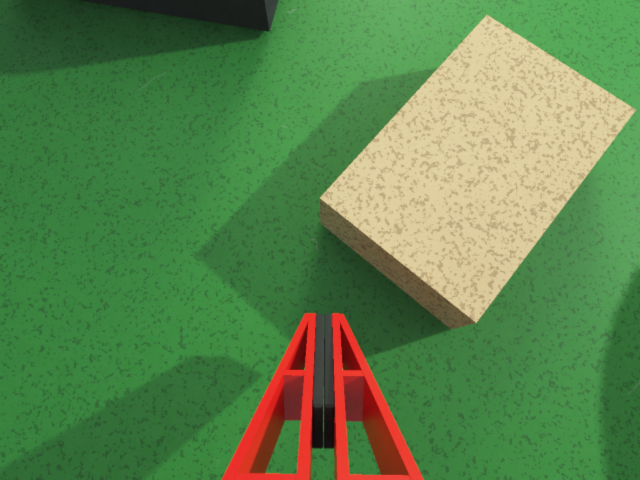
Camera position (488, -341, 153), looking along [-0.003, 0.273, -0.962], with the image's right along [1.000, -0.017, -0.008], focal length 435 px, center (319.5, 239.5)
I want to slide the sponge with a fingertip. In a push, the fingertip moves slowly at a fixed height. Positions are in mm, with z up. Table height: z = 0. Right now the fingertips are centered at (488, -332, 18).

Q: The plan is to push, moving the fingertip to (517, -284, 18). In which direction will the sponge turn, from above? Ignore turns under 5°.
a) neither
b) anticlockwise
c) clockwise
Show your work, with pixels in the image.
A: The push goes from (323, 331) to (405, 182).
In the image, it goes mostly up.
The center of mass is at (469, 169). Projected to the push's height, it's at (474, 162).
The push's line passes left of the center of mass.
Pushing up, left of the center of mass, turns it clockwise.
Answer: c
